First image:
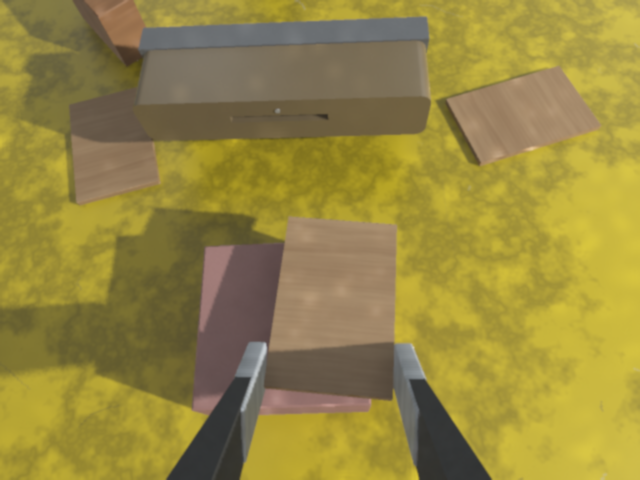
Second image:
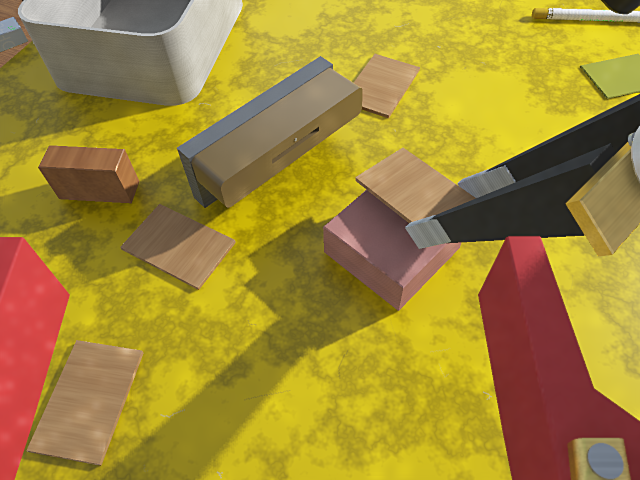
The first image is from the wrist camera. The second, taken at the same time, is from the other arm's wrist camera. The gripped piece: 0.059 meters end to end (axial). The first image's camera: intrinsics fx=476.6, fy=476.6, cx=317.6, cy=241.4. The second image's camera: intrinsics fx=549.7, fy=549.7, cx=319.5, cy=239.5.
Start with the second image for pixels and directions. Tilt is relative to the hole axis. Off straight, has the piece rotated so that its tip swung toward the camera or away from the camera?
Away from the camera
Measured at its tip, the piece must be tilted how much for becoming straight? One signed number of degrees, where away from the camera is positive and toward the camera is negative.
-7°
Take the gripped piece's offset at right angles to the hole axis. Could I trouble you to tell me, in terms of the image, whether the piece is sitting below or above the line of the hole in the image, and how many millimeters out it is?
Above, 20.4 mm
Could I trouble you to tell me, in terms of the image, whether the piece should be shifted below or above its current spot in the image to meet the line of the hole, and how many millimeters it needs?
Below, 20.4 mm
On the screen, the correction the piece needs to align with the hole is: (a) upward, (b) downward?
(b) downward
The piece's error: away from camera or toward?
Away from the camera.
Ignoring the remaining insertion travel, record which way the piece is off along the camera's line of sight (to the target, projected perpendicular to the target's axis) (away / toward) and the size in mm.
Away, 13.8 mm
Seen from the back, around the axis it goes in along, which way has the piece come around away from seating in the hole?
Clockwise
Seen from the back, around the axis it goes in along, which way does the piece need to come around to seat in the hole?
Counterclockwise
